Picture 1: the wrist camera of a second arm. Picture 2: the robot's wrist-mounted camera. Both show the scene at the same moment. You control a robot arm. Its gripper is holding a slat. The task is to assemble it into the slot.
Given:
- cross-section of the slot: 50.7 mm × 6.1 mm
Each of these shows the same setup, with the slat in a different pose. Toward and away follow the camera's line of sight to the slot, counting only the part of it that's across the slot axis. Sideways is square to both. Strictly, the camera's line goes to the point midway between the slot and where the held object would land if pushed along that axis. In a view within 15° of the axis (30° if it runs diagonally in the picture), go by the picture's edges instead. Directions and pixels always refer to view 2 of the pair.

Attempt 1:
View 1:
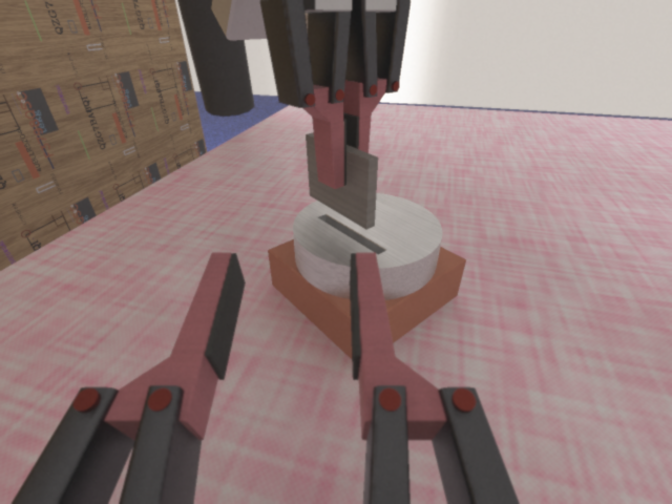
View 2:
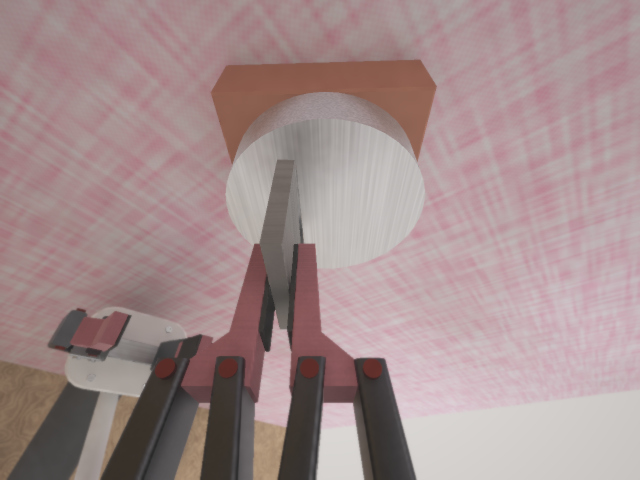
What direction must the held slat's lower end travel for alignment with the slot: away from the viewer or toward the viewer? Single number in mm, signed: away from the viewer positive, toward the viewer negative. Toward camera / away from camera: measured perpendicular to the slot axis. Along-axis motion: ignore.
9.1

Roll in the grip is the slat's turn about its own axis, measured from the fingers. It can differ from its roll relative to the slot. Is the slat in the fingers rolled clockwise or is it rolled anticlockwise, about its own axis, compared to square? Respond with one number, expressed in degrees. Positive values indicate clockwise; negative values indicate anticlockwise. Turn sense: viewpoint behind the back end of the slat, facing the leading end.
0

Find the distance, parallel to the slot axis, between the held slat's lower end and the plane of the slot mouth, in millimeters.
9.9 mm

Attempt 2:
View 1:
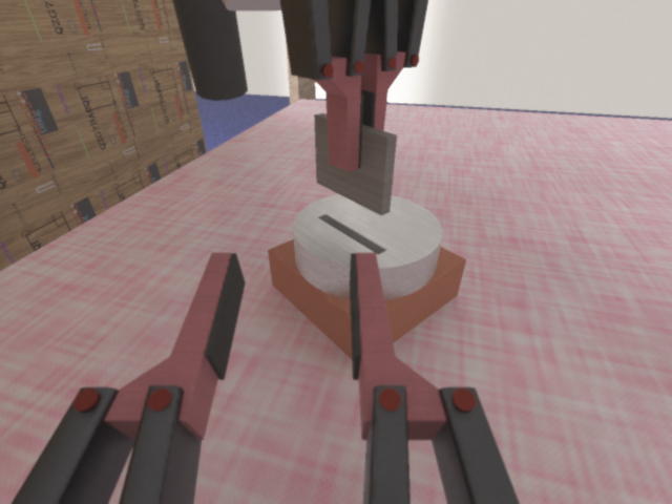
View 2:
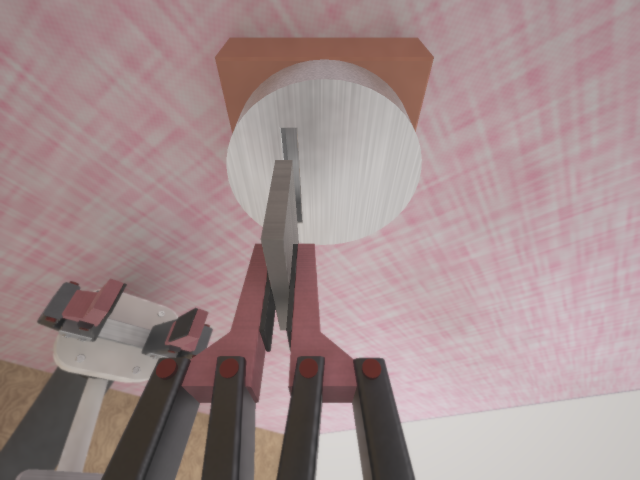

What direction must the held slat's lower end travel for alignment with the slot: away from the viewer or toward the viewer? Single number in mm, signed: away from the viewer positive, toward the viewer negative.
0.0

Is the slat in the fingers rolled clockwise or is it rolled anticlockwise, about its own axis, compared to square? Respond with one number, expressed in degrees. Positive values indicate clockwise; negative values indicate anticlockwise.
0

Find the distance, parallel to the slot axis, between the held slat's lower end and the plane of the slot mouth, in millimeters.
21.7 mm

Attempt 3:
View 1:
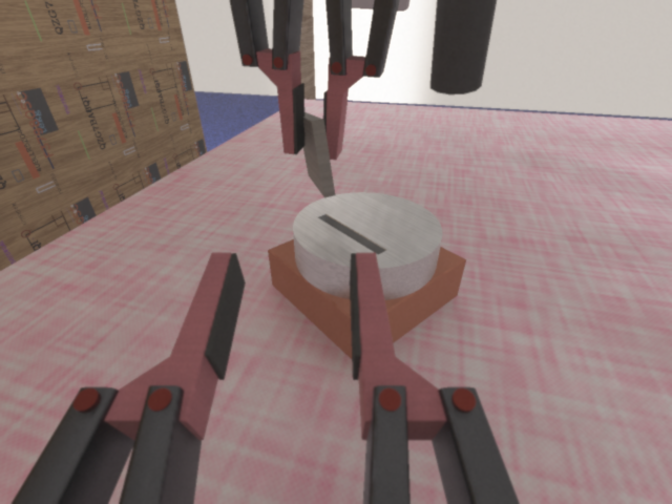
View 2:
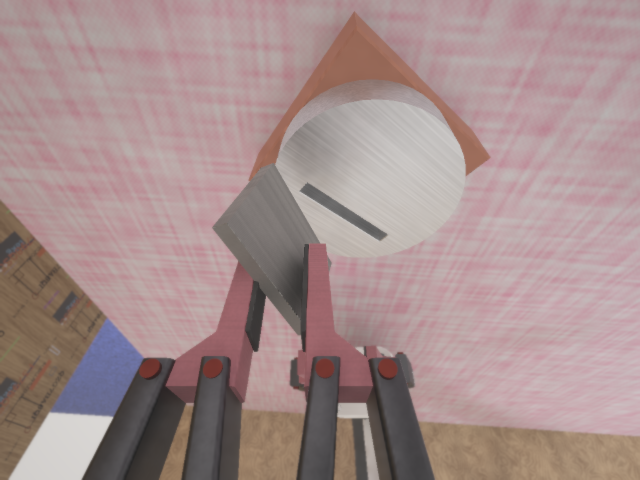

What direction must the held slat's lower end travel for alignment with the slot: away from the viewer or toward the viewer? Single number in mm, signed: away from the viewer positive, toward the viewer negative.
13.5

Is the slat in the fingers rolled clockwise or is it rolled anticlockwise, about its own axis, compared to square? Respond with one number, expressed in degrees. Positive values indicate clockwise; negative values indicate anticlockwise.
-26

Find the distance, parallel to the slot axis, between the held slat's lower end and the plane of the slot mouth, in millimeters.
20.4 mm

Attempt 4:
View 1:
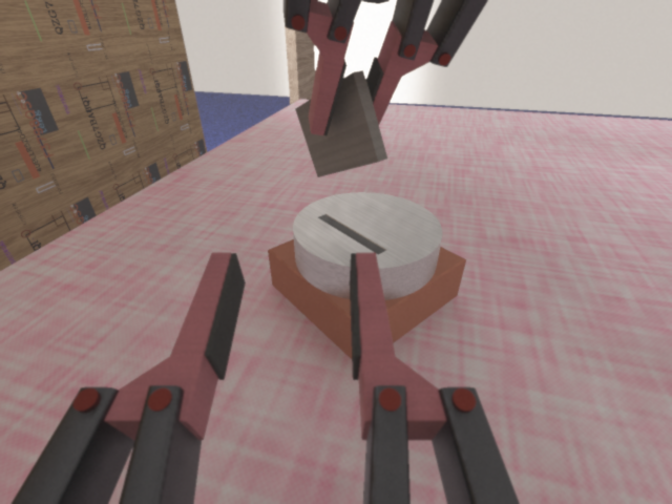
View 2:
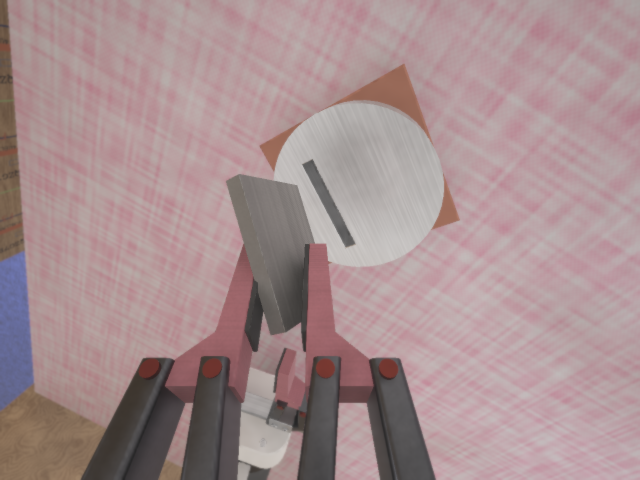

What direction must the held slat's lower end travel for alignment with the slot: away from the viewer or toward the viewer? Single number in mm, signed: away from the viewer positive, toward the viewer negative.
-2.7

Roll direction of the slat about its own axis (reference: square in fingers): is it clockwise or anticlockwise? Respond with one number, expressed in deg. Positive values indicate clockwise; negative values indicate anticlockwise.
-19

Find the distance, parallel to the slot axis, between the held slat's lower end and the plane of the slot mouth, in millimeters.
37.7 mm
